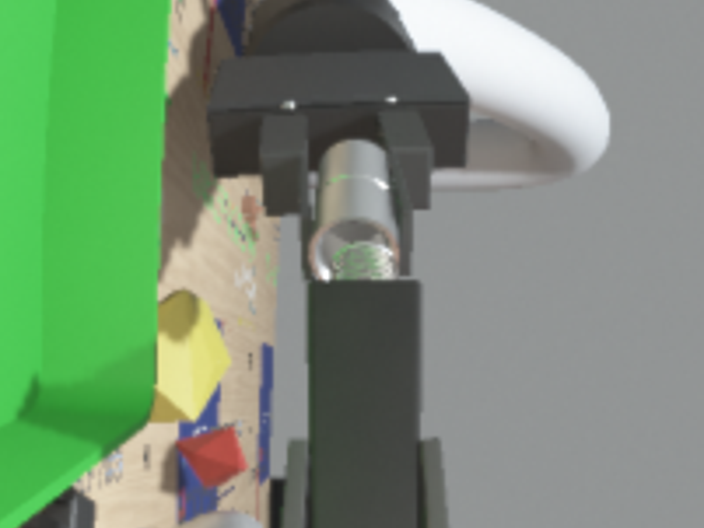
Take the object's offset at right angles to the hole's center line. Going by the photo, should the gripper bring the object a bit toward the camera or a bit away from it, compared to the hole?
A bit away from the camera, 5.0 mm.
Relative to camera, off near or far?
Near
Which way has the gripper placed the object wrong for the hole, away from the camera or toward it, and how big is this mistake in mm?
Toward the camera, 5.0 mm.
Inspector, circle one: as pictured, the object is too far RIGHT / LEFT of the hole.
Right
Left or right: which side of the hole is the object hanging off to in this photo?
right
